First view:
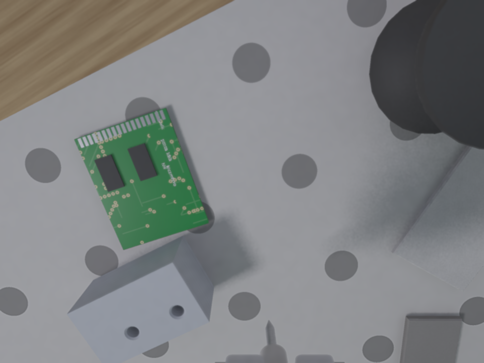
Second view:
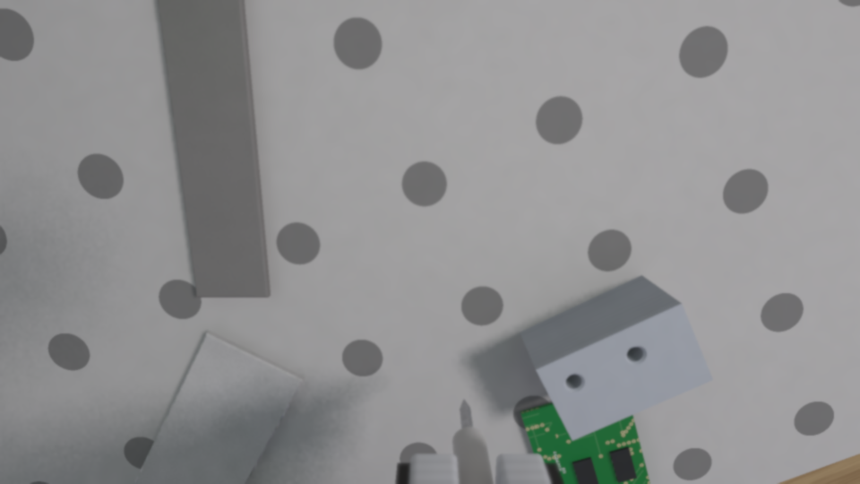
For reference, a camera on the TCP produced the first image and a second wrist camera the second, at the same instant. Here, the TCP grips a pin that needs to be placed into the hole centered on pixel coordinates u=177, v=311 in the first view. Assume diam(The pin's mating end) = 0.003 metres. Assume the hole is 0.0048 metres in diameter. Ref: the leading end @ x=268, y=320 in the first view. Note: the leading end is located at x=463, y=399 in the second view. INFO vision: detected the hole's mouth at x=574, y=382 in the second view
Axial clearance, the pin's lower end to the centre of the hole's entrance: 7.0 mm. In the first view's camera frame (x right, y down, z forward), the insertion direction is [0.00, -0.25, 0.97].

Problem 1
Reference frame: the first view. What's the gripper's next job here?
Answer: Shift the pin 33 mm to the left and 4 mm away from the viewer. Then push it straight in.
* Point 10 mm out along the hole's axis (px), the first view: x=172, y=329
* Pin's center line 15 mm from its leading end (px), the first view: x=272, y=350
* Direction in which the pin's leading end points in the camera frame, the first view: [0.00, -0.25, 0.97]
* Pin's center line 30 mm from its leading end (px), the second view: x=473, y=479
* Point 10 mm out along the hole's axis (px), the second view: x=585, y=402
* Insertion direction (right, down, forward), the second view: [0.00, -0.25, 0.97]
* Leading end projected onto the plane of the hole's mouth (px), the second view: x=462, y=386
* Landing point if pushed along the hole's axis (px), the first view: x=267, y=309
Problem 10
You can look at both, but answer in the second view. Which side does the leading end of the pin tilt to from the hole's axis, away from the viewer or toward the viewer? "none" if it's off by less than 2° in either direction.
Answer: none
